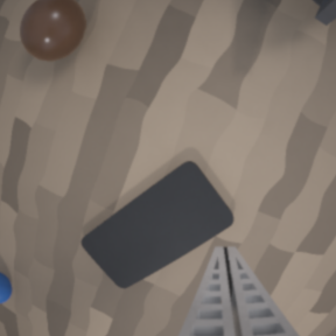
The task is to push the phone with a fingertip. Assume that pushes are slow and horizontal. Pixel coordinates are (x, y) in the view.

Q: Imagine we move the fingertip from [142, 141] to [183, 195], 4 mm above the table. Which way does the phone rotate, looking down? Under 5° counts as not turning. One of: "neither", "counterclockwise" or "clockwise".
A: clockwise
